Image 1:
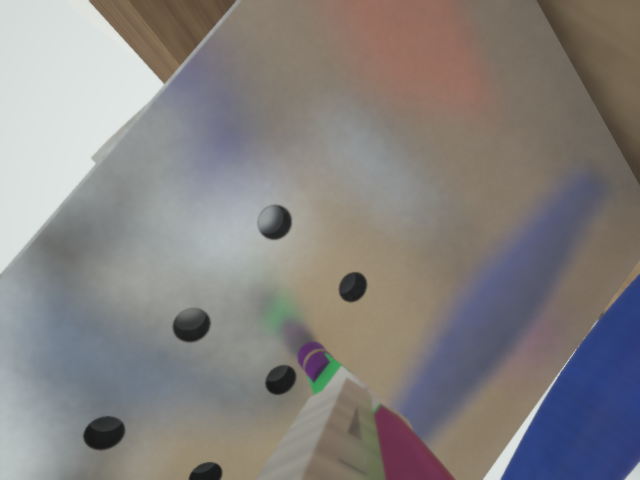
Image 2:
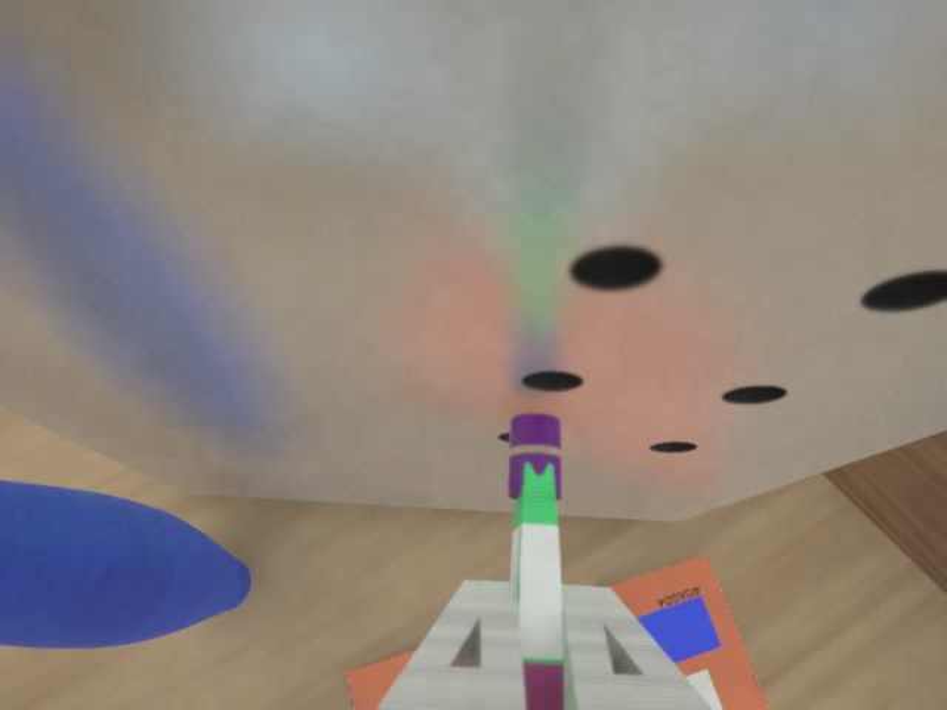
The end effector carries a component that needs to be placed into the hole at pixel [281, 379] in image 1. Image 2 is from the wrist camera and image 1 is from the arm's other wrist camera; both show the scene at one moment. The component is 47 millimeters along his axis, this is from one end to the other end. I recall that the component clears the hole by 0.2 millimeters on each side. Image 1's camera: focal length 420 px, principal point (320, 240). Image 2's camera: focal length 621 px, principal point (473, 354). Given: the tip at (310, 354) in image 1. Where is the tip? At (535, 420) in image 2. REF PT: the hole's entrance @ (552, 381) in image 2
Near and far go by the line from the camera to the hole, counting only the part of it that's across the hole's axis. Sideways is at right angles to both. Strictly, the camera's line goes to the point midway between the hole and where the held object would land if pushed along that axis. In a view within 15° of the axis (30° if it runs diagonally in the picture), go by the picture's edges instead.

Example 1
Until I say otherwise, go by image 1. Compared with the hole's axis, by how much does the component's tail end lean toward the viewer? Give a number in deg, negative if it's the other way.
0.0

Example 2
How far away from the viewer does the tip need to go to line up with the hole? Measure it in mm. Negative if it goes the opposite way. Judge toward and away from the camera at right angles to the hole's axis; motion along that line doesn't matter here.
+2

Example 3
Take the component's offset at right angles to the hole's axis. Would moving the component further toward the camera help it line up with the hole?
No
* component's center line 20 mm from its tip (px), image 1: (361, 418)
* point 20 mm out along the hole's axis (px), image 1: (322, 450)
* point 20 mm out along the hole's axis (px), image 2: (553, 598)
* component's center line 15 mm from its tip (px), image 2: (534, 565)
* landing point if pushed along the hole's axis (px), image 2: (535, 403)
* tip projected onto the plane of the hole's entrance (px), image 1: (307, 350)
